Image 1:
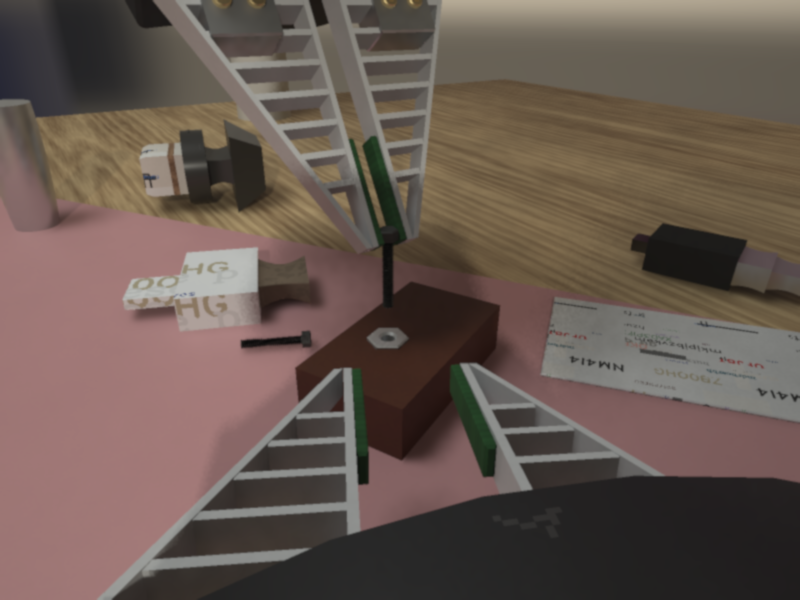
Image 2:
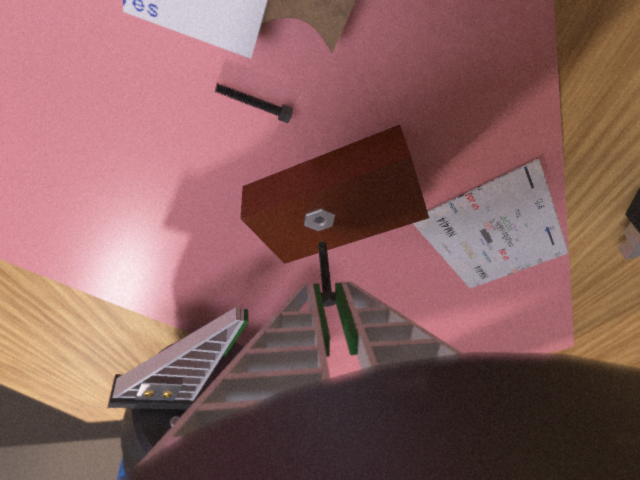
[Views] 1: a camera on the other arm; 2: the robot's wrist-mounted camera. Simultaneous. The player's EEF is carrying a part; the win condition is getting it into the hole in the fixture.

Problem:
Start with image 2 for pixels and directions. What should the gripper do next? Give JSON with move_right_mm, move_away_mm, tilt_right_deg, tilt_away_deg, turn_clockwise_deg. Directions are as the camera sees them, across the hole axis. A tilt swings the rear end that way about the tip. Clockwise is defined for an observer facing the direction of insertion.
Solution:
{"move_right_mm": -0.1, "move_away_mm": -0.1, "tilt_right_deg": 0, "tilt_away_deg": 0, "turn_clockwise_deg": 0}
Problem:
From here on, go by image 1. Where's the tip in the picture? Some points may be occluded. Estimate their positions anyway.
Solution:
(388,306)
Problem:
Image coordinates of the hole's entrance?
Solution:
(387,336)
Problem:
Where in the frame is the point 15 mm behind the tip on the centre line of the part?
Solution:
(387,254)
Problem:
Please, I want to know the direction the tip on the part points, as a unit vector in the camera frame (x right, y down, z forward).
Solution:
[0.00, 0.88, 0.47]
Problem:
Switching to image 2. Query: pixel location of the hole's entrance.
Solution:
(319,221)
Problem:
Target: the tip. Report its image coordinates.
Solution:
(322,243)
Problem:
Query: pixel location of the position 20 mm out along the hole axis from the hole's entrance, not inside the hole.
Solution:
(324,270)
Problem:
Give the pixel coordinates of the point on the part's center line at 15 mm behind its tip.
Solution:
(326,282)
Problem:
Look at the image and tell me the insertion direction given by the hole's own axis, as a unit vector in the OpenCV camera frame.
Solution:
[-0.08, -0.80, 0.60]
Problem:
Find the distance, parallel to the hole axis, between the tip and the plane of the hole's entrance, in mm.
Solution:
9.6 mm
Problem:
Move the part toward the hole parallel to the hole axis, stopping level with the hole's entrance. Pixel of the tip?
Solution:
(320,221)
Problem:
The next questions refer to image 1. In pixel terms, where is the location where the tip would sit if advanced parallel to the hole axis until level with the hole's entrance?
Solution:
(388,336)
